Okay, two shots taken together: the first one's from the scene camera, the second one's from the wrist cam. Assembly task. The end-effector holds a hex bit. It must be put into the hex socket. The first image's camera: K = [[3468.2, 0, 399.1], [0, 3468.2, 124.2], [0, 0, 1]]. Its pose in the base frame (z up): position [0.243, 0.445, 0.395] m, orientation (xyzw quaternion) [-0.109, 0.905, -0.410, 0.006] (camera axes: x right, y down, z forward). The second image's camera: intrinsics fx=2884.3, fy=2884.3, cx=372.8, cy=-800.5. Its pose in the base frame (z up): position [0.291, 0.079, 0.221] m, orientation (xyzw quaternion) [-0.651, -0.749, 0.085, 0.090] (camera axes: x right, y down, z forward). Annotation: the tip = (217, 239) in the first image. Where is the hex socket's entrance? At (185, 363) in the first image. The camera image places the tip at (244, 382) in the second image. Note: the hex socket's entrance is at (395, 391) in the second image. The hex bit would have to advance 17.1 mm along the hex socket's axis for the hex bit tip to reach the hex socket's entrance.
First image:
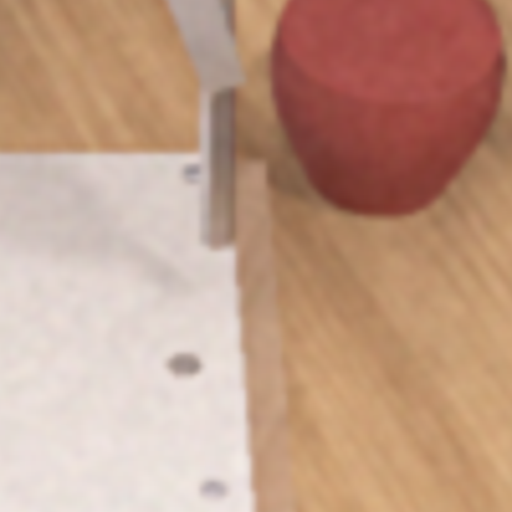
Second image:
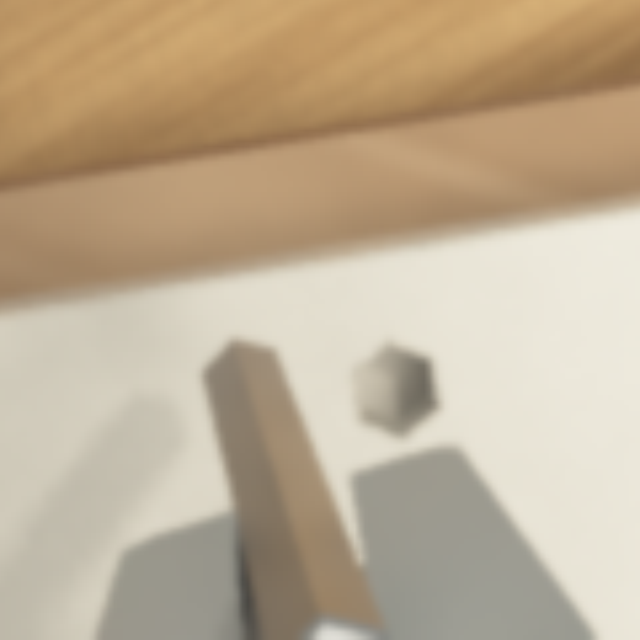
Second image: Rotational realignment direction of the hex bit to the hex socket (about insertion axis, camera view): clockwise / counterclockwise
clockwise
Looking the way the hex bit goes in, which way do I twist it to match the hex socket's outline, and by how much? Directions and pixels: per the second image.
Clockwise, 8°
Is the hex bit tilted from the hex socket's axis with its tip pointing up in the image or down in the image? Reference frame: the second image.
Up
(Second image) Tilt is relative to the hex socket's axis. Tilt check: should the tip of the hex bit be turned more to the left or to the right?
right
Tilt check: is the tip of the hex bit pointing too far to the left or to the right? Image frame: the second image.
left
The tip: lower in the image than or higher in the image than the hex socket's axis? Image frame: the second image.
Higher
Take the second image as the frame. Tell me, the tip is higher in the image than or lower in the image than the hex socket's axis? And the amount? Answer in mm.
Higher, 3.0 mm
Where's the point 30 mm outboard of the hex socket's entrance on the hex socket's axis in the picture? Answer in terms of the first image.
(193, 218)
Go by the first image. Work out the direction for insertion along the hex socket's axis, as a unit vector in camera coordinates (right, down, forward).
[-0.08, 0.74, 0.66]
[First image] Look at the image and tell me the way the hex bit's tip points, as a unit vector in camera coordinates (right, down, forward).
[-0.04, 0.69, 0.72]
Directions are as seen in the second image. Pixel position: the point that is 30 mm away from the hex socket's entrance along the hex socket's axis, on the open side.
(412, 476)
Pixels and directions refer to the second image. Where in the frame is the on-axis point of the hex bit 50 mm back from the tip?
(313, 604)
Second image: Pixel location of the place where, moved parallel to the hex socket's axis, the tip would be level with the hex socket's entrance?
(249, 341)
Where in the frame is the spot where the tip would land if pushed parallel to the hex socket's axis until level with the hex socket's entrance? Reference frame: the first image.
(212, 321)
